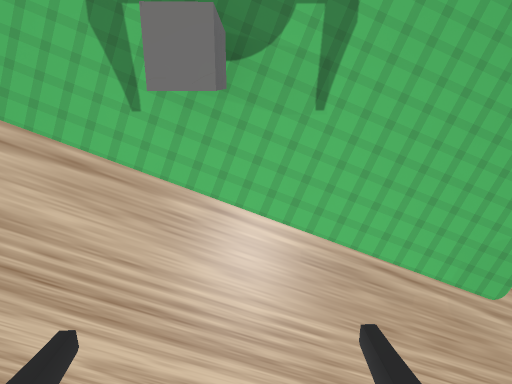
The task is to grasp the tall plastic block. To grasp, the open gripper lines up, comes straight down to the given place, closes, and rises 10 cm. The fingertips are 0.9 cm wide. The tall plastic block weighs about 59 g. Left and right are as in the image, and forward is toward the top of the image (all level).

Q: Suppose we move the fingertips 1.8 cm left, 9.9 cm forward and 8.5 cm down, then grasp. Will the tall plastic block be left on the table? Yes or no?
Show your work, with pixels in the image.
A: Open fingertips: (91, 48) and (288, 48)
Their height above the table: 3.6 cm
Way in: clear.
The fingers overlap it by 3.9 cm from their tips.
Width at the pads: 2.6 cm
Once gripped, the pads press on it head-on.
Weight: about 59 g
Center of mass: (193, 55), 0.4 cm horizontally from the middle of where it's gripped
The pads can hold that.
Answer: No

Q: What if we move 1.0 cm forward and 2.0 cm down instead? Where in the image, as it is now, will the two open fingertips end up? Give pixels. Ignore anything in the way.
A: (98, 281) and (345, 277)

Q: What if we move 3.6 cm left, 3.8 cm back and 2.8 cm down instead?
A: (37, 367) and (253, 362)
